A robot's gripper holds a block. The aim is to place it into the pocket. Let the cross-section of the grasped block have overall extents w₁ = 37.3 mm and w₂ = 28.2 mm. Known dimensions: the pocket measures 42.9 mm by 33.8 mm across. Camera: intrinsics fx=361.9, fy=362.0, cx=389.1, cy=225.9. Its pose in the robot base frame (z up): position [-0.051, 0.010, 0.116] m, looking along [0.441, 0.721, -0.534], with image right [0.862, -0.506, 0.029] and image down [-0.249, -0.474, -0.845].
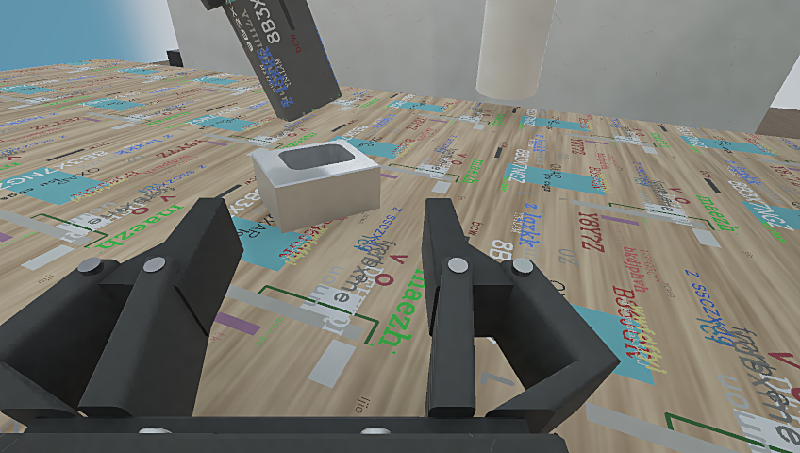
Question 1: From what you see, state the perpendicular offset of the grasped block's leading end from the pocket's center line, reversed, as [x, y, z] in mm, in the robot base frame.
[-1.3, -10.2, 0.0]
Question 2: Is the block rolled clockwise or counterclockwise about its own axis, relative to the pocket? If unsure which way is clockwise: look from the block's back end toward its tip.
counterclockwise
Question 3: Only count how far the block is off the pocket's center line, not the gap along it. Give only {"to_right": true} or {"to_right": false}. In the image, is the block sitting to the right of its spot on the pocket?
{"to_right": false}
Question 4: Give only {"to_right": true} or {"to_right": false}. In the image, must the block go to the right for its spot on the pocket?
{"to_right": true}
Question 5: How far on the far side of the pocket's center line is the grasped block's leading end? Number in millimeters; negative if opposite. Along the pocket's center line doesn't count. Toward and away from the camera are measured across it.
10.0
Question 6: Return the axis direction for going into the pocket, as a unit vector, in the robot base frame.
[0.00, 0.00, -1.00]
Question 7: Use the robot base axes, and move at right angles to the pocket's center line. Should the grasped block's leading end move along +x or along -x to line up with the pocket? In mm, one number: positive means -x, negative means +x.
1.3
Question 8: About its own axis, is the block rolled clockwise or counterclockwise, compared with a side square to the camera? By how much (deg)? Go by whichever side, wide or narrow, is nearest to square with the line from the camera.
17.3° counterclockwise
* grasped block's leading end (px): [309, 106]
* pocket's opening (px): [316, 155]
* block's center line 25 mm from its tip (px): [291, 64]
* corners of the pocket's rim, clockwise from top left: [275, 152], [337, 142], [359, 159], [291, 171]
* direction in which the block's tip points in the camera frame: [0.29, 0.77, 0.56]
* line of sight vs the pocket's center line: 68.8°
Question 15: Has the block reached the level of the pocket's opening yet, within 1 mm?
no
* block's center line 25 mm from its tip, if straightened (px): [305, 61]
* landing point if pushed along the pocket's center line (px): [313, 150]
